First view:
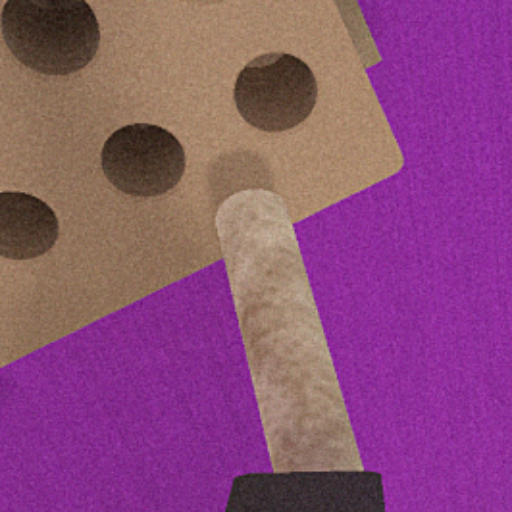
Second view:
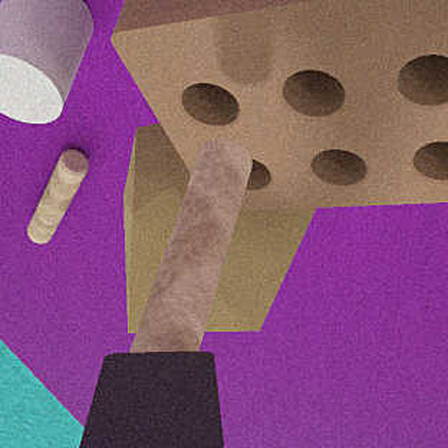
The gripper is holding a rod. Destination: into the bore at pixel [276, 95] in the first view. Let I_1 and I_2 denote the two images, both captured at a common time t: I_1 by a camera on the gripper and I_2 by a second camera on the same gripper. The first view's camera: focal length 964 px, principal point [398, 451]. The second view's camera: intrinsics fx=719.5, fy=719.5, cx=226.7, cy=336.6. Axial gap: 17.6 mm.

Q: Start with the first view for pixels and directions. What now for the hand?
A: Tilt the rod's tail end 8° nearer to the camera, pivoting on its tip. Shift the rod 8.5 mm to the right and 6.3 mm nearer to the camera. Then push it straight in.
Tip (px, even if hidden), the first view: [251, 213]
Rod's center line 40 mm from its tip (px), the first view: [310, 439]
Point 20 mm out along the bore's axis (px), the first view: [301, 168]
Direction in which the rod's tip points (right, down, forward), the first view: [-0.26, -0.81, 0.52]
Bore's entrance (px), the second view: [209, 107]
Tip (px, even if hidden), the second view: [226, 156]
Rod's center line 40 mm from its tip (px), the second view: [172, 327]
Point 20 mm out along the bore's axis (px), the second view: [187, 183]
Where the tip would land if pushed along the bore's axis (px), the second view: [245, 87]
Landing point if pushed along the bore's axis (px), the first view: [233, 147]
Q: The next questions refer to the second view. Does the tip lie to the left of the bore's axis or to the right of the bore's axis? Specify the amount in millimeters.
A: Right, 5.9 mm
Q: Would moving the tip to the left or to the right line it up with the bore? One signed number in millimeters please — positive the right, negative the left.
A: -5.9
